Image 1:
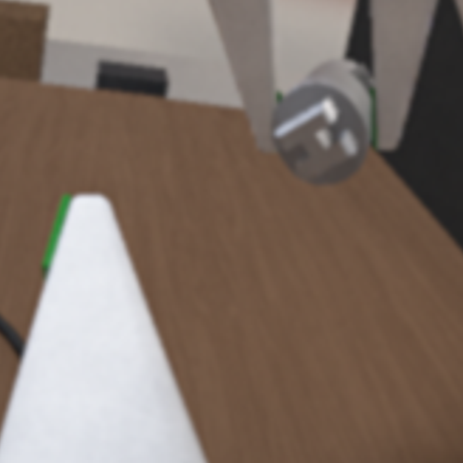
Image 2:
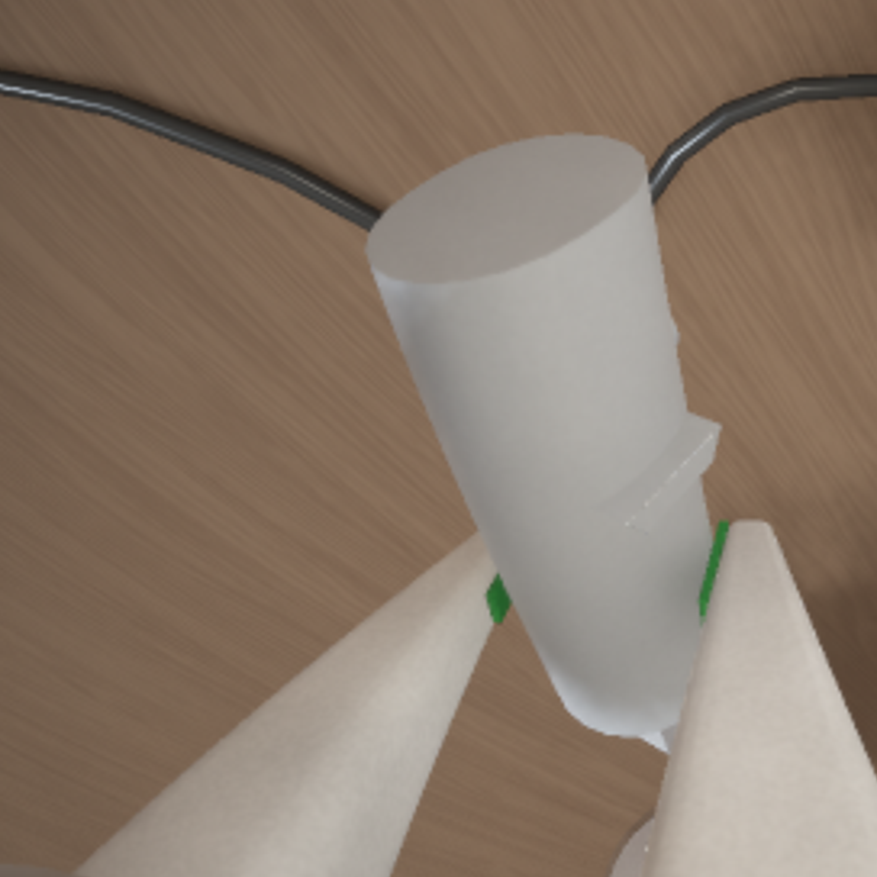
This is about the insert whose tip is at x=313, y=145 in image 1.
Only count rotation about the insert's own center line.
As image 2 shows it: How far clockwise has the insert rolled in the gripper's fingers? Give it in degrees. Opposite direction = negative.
28.5

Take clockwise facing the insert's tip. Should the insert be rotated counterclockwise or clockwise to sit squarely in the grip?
clockwise

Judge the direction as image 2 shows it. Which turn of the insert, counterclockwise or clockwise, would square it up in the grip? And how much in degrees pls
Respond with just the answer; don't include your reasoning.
counterclockwise, 28.5°
